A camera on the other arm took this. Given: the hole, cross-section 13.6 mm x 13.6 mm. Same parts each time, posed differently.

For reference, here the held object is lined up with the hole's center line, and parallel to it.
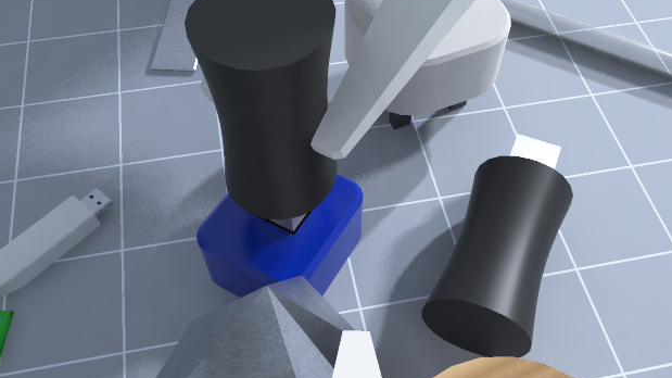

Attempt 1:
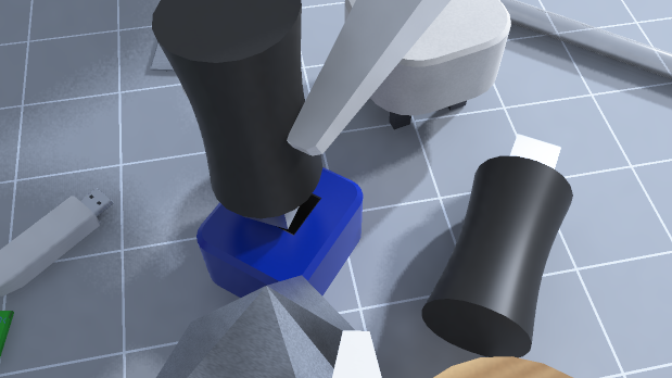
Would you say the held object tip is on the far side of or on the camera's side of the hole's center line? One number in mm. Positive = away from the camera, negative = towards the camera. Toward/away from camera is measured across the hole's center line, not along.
0
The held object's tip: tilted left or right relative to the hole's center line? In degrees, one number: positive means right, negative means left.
3.0
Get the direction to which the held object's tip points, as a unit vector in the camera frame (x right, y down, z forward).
[0.04, 0.55, 0.83]
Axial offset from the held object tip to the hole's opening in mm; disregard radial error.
1 mm

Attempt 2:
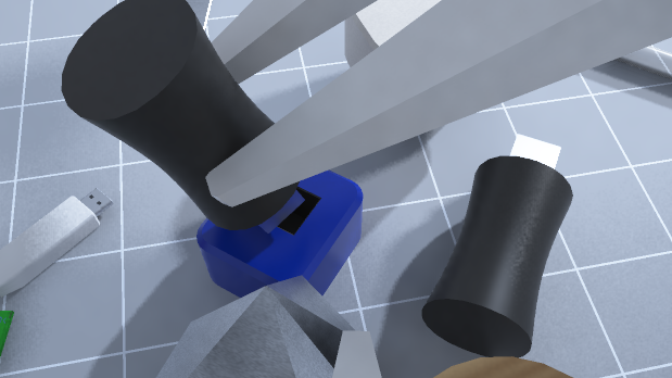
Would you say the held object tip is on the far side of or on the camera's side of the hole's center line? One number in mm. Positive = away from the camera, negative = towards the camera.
-1
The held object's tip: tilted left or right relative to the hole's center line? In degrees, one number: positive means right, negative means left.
20.4
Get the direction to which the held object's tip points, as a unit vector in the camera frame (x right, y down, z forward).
[0.32, 0.40, 0.86]
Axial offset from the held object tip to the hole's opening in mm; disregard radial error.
3 mm

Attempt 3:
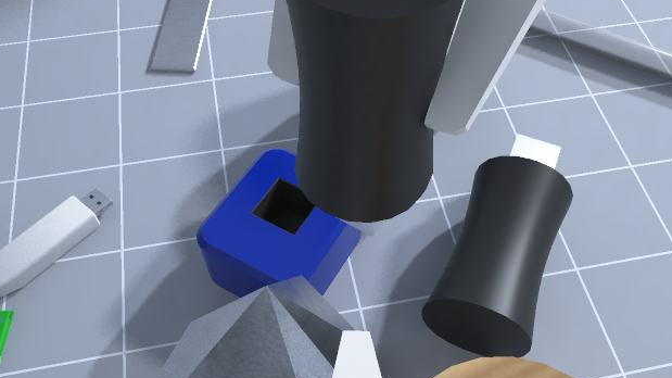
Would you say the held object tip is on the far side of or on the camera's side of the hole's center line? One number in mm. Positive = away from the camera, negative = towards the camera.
-19
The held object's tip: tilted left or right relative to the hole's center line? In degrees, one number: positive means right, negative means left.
-0.5
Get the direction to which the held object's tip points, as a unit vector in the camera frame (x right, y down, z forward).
[-0.03, 0.53, 0.85]
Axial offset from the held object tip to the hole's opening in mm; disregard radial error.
27 mm

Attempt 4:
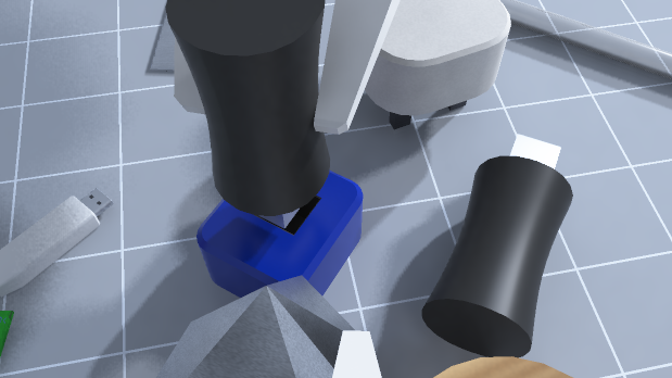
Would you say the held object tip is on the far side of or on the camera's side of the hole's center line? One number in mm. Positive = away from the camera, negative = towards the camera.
-3
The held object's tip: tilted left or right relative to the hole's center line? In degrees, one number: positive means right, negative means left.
0.0
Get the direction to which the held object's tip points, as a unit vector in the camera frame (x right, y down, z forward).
[-0.02, 0.53, 0.85]
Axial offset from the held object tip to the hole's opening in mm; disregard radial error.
6 mm

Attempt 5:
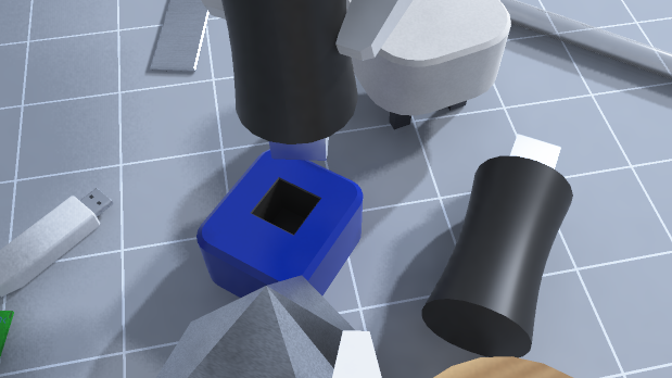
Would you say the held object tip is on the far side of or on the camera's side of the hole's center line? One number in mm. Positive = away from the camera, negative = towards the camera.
3
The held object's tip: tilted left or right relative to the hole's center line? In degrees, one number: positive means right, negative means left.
1.3
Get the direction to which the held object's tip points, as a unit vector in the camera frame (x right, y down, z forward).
[0.01, 0.56, 0.83]
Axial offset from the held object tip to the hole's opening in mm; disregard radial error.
24 mm

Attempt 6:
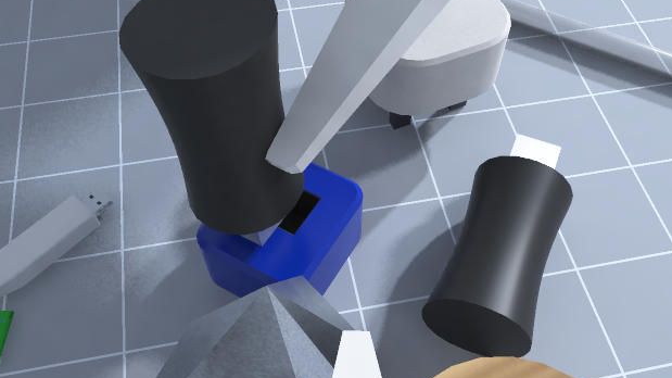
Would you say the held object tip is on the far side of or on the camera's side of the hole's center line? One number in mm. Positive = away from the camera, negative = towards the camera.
-5
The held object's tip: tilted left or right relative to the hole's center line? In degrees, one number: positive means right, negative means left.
2.7
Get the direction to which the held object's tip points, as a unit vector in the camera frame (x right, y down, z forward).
[0.04, 0.54, 0.84]
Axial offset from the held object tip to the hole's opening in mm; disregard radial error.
3 mm
